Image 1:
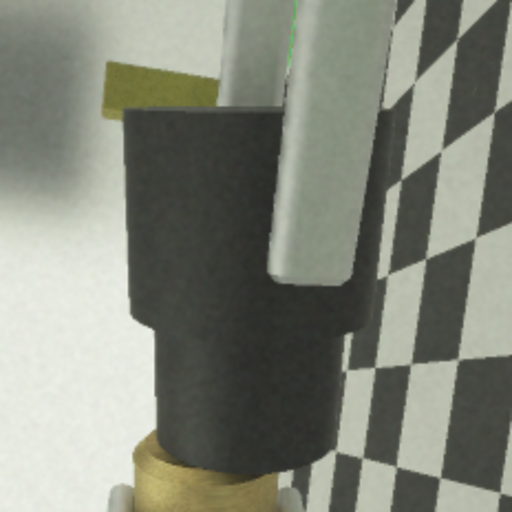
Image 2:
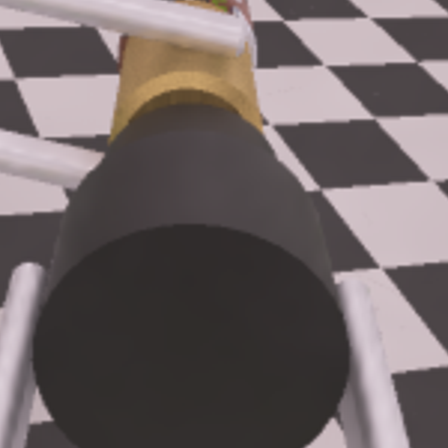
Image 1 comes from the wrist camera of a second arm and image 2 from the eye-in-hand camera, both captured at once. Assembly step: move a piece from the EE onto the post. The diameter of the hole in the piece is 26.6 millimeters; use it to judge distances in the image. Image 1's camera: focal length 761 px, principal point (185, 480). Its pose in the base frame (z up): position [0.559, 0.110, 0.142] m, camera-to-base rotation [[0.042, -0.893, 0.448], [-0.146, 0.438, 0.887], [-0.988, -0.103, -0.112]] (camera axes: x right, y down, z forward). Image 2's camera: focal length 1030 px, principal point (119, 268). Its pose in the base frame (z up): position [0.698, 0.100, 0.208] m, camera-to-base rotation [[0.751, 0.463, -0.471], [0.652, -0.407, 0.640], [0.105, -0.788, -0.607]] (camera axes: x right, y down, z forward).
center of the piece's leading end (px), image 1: (244, 435)
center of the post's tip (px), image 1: (206, 442)
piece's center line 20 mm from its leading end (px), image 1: (249, 317)
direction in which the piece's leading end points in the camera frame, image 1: [0.00, 0.89, 0.46]
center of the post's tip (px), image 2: (186, 151)
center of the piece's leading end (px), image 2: (189, 191)
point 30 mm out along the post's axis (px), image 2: (186, 238)
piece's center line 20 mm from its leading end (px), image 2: (189, 249)
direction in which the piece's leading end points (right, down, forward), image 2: [0.06, -0.48, 0.87]
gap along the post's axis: 0 mm
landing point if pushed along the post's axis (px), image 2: (189, 190)
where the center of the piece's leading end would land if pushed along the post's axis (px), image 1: (244, 437)
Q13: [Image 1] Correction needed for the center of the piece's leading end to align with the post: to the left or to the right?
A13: left
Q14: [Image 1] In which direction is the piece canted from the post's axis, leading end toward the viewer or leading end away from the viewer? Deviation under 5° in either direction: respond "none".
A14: none
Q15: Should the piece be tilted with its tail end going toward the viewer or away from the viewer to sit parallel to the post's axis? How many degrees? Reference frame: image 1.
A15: 0°
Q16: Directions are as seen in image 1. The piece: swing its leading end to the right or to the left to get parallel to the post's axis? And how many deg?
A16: 0°
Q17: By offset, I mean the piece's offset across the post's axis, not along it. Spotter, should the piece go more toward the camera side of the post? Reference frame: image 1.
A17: Yes
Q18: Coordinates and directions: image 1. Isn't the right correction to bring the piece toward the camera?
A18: Yes
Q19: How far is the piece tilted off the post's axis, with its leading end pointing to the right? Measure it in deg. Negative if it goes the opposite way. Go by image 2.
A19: 0
